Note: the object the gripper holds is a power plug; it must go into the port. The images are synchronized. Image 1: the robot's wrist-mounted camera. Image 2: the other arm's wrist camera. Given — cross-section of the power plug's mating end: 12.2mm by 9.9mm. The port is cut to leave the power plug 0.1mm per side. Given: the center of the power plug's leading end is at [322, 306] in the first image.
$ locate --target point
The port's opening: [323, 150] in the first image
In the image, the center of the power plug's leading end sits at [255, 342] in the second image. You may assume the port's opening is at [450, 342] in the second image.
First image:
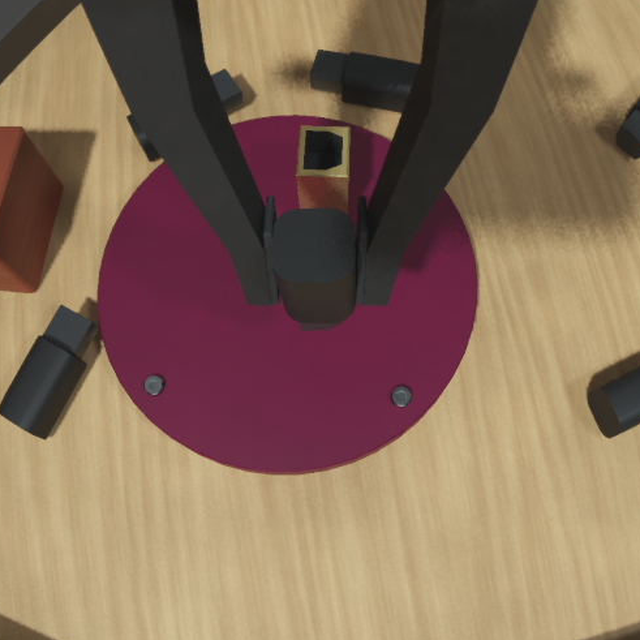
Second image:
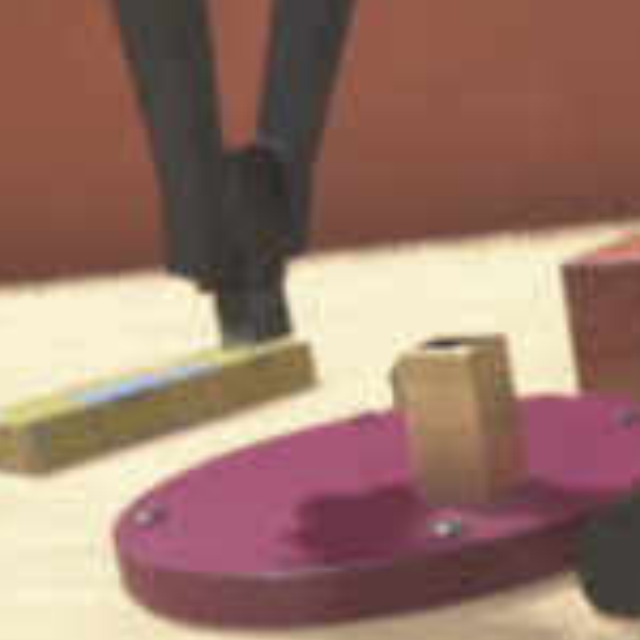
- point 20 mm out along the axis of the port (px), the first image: [321, 106]
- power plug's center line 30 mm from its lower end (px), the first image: [315, 259]
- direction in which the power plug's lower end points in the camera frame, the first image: [0.03, 0.34, 0.94]
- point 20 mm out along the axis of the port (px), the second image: [432, 234]
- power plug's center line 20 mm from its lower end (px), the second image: [234, 241]
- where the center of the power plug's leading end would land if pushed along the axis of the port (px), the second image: [256, 351]
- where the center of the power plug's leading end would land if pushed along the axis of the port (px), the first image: [322, 308]
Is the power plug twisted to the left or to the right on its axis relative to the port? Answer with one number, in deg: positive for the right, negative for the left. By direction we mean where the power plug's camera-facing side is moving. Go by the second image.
2
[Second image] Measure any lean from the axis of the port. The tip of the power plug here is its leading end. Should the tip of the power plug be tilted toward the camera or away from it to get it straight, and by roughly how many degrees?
Away from the camera, 2°
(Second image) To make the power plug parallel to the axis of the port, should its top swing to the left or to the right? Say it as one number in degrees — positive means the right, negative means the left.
1
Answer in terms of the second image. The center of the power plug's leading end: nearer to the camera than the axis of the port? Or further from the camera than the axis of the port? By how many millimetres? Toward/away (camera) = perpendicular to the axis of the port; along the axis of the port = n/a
further, 26.8 mm
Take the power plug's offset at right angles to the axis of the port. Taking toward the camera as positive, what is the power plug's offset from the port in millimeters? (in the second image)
-26.8 mm
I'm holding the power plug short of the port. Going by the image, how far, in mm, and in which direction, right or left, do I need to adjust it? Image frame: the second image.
35.7 mm, right
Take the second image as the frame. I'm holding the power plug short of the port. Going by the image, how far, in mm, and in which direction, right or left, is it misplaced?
35.7 mm, left
